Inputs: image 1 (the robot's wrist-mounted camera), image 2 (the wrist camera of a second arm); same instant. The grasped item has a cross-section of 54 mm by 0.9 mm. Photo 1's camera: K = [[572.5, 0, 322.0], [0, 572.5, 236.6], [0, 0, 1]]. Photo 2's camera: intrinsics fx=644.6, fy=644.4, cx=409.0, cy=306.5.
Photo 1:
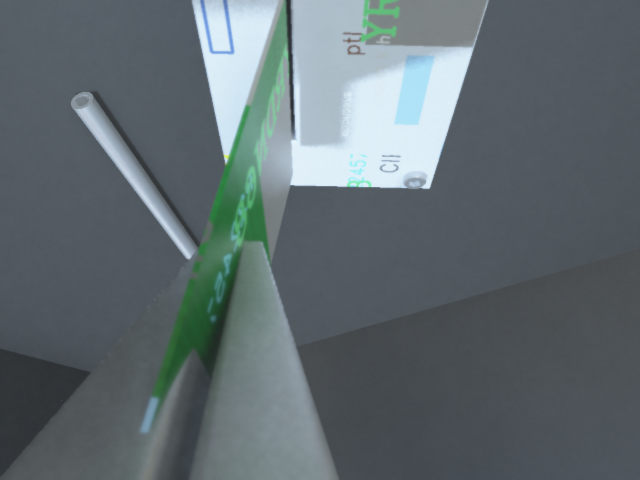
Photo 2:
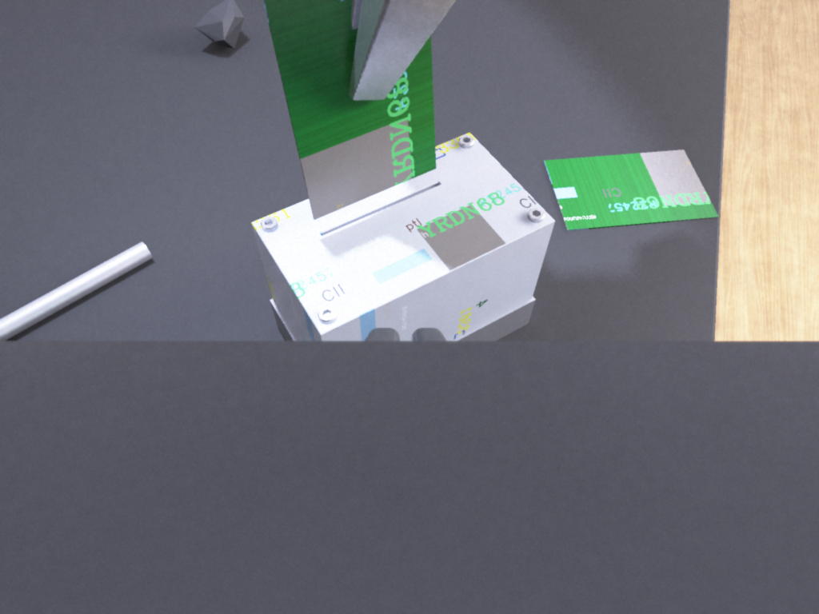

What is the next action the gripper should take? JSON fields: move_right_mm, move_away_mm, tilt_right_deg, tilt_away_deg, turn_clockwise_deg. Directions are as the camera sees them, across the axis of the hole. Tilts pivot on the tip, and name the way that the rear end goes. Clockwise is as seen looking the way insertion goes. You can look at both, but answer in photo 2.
{"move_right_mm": 1.8, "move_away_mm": 0.9, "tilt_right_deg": 4, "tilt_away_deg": -8, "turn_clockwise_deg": 0}
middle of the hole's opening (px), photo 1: [289, 63]
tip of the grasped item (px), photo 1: [288, 100]
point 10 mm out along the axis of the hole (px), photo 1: [287, 96]
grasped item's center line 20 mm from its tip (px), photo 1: [268, 171]
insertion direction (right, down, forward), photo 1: [0.02, -0.86, 0.50]
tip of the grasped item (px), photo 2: [376, 193]
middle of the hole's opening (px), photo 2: [381, 207]
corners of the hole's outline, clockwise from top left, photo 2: [321, 232], [436, 182], [438, 184], [323, 234]
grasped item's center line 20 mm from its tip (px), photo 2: [371, 149]
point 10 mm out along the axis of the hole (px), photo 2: [381, 189]
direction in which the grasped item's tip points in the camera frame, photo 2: [0.06, 0.66, 0.74]
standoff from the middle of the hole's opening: 9 mm
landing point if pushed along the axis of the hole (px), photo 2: [377, 209]
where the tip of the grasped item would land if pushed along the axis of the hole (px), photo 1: [289, 70]

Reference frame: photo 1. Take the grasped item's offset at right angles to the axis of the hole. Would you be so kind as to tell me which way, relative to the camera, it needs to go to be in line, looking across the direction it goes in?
Toward the camera

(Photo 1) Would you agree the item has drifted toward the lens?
No
